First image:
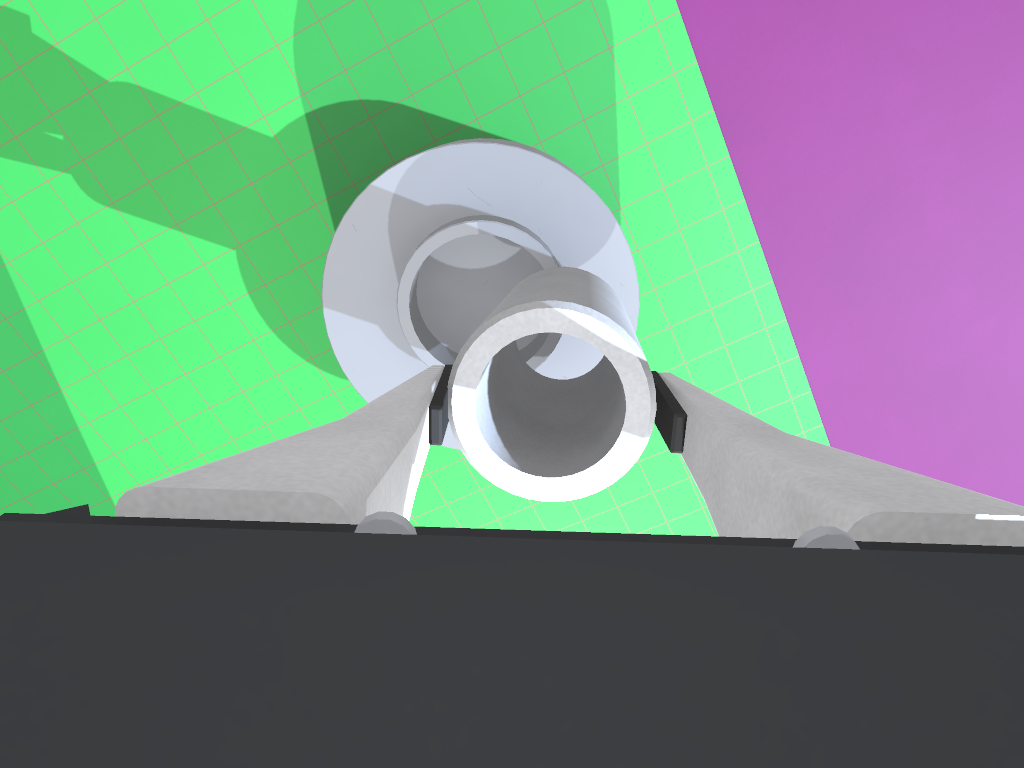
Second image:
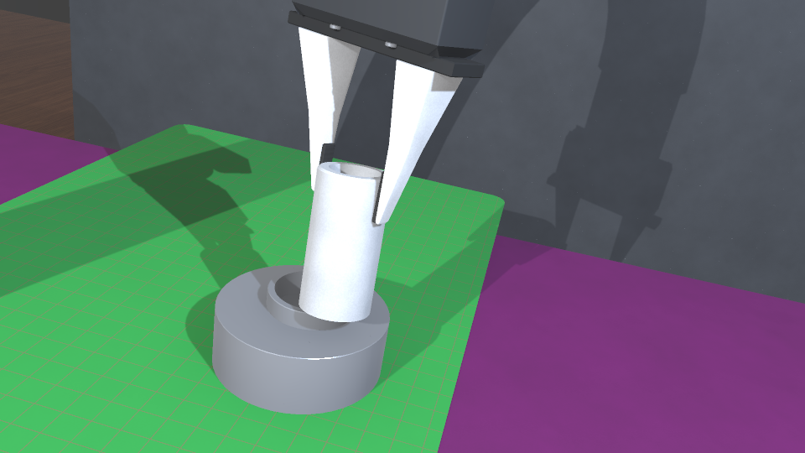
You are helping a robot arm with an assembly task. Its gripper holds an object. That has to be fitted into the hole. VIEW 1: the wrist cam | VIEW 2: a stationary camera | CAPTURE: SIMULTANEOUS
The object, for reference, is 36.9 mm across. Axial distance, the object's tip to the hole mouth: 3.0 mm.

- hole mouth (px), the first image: (481, 307)
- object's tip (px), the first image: (562, 333)
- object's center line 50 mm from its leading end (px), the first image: (554, 376)
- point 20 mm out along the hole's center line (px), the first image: (477, 329)
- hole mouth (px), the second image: (312, 289)
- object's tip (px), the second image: (334, 306)
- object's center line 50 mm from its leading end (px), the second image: (348, 213)
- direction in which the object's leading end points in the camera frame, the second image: [-0.17, 0.95, 0.26]
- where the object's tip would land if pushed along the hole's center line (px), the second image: (333, 311)
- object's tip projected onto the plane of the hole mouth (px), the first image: (561, 330)

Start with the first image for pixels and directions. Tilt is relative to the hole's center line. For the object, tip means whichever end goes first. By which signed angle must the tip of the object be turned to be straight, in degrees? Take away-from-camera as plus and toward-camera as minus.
-7°

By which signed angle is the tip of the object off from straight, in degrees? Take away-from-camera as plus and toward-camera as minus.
+7°

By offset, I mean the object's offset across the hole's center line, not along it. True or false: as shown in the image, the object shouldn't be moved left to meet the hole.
False

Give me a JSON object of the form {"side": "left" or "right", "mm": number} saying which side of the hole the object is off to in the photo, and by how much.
{"side": "right", "mm": 22.4}

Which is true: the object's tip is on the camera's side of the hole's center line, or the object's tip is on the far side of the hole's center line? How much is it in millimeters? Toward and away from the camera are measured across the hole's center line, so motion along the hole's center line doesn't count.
far side, 6.7 mm

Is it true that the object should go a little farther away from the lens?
No

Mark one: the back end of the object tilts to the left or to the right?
left

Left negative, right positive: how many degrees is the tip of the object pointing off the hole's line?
5°
